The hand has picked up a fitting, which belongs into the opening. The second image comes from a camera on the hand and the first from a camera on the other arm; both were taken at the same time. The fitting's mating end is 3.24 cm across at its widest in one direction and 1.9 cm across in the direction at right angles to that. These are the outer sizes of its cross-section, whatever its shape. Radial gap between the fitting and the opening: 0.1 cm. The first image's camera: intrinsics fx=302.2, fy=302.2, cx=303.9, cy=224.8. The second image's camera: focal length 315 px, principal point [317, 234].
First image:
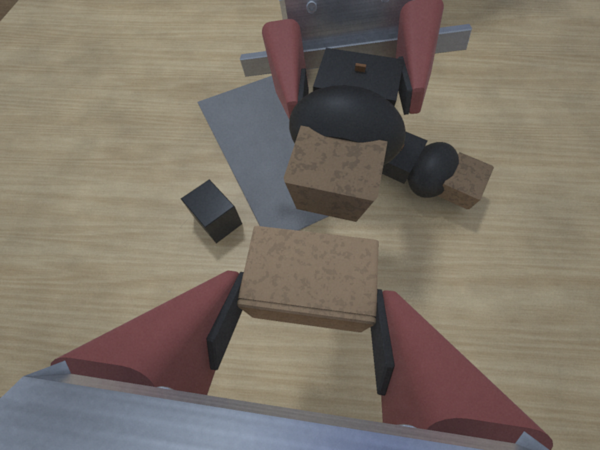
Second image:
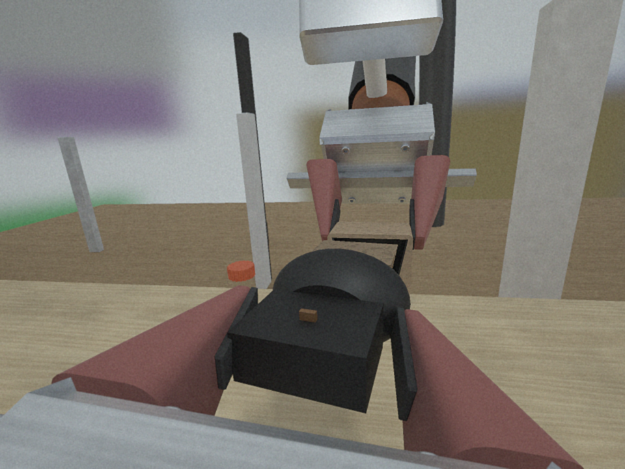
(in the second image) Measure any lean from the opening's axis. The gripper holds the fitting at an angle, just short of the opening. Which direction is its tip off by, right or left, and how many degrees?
Right, 6.4 degrees

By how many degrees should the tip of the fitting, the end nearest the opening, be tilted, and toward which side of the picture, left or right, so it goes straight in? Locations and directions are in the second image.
6.4° to the left

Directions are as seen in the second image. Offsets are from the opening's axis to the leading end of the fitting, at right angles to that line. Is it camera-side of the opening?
Yes.

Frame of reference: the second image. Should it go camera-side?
No.

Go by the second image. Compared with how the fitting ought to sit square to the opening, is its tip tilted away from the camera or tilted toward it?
Toward it

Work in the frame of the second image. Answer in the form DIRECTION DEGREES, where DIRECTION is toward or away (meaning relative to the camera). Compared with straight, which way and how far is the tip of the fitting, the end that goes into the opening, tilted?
toward 1.7

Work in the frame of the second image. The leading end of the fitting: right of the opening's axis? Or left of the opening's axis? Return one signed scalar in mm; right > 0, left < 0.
-4

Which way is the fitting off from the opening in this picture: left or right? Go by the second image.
left
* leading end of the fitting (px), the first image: [327, 204]
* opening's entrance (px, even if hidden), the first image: [314, 247]
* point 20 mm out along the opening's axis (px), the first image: [320, 198]
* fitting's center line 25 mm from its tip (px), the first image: [340, 150]
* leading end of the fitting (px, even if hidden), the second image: [360, 261]
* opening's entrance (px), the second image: [368, 260]
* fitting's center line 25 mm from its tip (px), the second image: [345, 285]
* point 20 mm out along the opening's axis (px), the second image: [365, 276]
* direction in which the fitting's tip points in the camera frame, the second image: [0.34, -0.27, 0.90]
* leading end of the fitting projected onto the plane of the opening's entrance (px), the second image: [363, 251]
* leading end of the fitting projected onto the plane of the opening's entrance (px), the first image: [322, 243]
